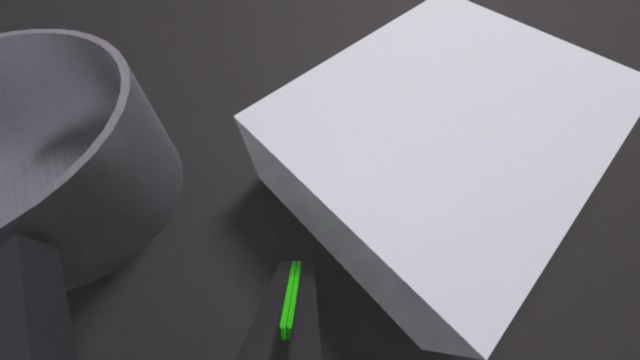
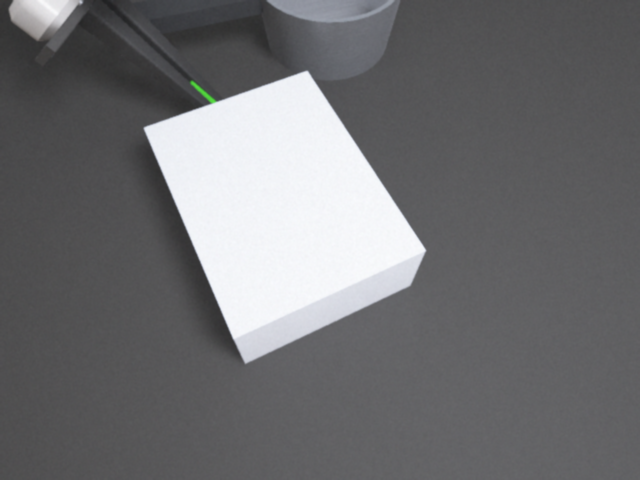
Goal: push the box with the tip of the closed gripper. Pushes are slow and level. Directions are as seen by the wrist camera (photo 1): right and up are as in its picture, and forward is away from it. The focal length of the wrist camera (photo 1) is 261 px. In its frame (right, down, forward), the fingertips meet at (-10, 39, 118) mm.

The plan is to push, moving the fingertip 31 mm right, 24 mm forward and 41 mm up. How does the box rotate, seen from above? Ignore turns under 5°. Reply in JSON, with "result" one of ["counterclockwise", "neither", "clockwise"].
{"result": "clockwise"}

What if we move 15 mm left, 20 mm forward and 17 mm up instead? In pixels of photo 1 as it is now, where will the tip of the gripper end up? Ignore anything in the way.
(272, 221)
